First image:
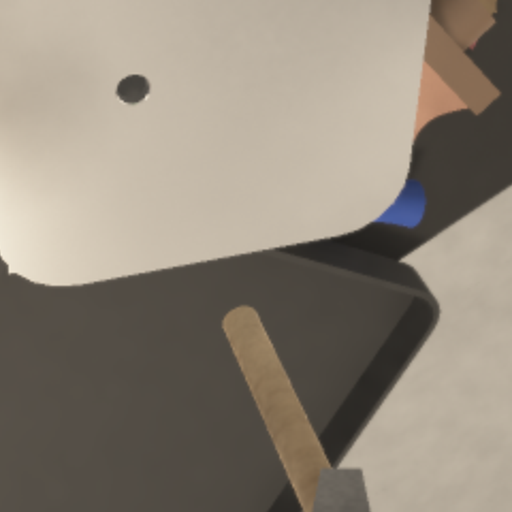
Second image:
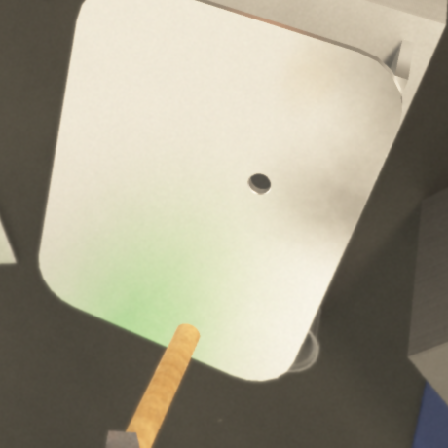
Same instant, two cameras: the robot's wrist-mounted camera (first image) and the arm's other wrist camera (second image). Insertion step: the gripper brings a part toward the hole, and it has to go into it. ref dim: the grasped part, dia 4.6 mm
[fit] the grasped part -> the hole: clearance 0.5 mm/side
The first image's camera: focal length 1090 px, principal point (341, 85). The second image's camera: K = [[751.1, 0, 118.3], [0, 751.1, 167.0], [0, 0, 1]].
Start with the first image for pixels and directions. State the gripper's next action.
It's lined up and straight, so push it straight in.
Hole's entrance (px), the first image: (133, 90)
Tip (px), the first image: (239, 320)
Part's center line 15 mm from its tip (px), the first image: (278, 403)
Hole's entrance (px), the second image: (259, 184)
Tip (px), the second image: (188, 333)
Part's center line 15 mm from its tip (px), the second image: (161, 389)
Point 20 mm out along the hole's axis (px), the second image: (240, 224)
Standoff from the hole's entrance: 60.2 mm
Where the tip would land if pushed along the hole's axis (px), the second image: (259, 183)
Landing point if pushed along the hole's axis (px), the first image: (134, 91)
